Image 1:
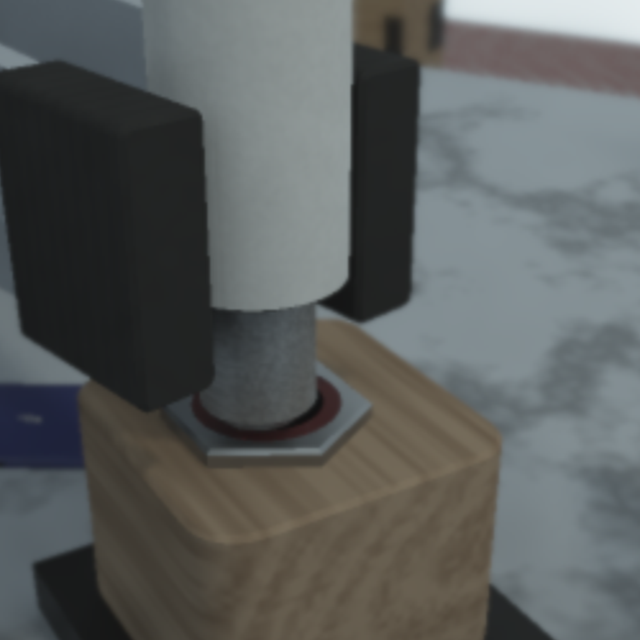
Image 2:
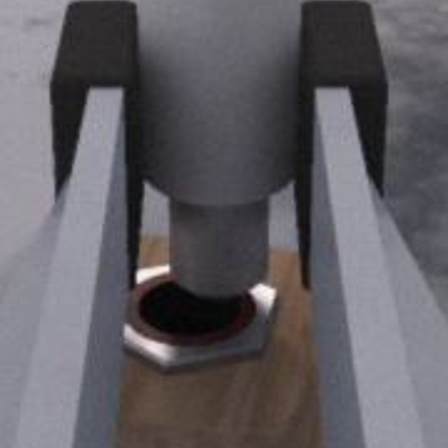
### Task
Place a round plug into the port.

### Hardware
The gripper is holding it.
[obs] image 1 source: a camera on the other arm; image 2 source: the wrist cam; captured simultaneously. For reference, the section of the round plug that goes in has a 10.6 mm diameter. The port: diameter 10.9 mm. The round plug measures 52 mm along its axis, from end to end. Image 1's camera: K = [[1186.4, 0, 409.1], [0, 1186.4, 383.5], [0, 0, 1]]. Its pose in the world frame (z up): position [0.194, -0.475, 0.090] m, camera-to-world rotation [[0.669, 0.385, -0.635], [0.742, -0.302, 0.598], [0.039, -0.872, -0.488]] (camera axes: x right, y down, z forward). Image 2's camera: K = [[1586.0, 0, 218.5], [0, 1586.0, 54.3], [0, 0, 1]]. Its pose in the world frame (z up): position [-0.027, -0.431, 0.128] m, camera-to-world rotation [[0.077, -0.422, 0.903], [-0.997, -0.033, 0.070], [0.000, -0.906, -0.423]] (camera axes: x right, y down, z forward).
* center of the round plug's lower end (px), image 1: (259, 409)
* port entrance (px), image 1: (266, 401)
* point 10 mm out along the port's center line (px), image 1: (264, 307)
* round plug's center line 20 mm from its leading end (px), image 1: (253, 204)
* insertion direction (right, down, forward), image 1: [-0.04, 0.87, 0.49]
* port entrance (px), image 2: (189, 306)
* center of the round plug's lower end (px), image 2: (219, 280)
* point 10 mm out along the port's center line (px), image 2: (188, 225)
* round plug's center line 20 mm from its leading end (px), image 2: (219, 114)
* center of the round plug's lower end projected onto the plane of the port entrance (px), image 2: (219, 293)
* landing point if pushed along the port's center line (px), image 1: (259, 423)
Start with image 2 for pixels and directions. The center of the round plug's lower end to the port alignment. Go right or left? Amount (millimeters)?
3.2 mm left
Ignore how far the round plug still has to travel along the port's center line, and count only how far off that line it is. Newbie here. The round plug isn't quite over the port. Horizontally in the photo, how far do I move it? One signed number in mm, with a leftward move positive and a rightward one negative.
+3.2 mm
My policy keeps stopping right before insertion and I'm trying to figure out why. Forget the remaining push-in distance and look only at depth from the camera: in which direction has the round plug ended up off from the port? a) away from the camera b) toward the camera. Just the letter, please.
a
